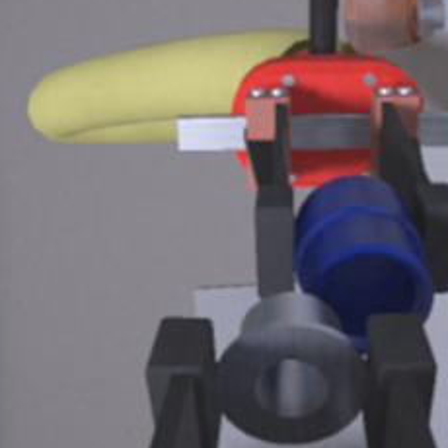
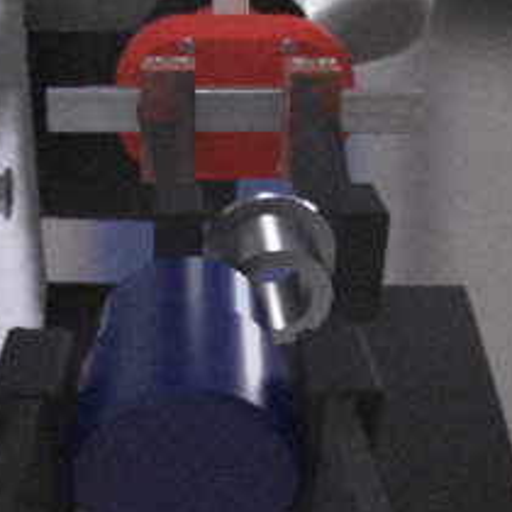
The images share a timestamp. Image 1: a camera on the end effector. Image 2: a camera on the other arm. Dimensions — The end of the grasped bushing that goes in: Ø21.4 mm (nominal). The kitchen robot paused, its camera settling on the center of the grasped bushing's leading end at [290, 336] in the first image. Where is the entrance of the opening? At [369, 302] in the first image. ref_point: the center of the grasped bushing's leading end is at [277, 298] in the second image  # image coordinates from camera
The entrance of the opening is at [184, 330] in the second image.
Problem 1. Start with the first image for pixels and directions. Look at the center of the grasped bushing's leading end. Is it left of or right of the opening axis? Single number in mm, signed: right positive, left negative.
-18
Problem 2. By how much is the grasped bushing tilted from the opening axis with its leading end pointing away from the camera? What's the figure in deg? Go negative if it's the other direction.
0
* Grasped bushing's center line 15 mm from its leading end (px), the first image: [291, 380]
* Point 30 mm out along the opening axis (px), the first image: [388, 385]
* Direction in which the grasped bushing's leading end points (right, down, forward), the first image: [0.00, -0.31, 0.95]
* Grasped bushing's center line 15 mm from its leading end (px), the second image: [270, 262]
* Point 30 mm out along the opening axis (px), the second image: [184, 253]
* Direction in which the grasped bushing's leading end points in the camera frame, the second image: [0.00, 0.34, -0.94]
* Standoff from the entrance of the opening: 12 mm
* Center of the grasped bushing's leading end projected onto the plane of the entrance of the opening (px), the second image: [284, 332]
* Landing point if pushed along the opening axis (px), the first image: [290, 306]
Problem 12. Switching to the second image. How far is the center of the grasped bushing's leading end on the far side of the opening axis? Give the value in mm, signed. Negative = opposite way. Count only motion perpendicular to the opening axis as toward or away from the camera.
3
